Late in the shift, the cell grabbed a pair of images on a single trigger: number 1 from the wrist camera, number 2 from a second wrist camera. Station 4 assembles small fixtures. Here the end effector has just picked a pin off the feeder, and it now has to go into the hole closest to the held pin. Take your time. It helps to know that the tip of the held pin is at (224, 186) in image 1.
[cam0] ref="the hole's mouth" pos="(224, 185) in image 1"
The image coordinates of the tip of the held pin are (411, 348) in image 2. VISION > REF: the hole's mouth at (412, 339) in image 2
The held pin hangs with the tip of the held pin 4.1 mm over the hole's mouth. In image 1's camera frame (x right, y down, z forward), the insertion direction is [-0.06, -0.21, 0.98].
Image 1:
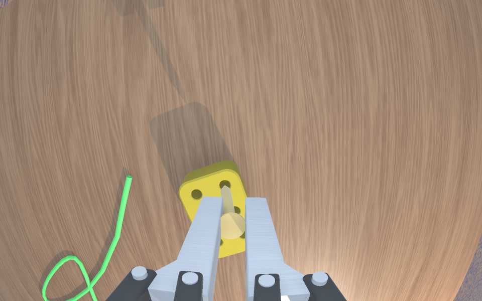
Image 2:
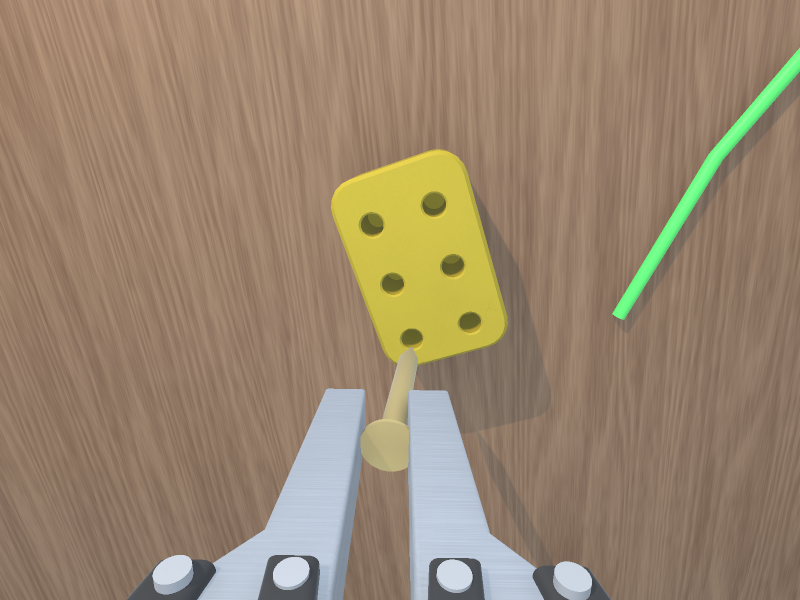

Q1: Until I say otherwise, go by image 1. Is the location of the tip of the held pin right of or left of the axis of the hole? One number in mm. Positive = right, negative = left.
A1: 0.0
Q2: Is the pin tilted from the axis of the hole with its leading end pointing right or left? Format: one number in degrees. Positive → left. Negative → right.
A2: 3
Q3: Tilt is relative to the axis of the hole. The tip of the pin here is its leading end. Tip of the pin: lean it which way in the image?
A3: Right
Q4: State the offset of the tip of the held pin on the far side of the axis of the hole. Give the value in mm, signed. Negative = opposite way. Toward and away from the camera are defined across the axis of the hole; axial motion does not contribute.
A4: -1.1
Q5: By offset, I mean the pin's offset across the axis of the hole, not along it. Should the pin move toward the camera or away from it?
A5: away
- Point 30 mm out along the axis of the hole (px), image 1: (224, 204)
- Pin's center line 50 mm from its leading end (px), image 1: (230, 225)
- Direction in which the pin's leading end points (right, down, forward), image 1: [-0.11, -0.21, 0.97]
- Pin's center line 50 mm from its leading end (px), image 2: (389, 443)
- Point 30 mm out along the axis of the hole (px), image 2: (407, 385)
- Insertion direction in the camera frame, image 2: [0.07, -0.33, 0.94]
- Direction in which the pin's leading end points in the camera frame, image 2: [0.12, -0.33, 0.94]
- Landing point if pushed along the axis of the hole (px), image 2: (411, 342)
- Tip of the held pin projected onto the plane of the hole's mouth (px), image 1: (224, 183)
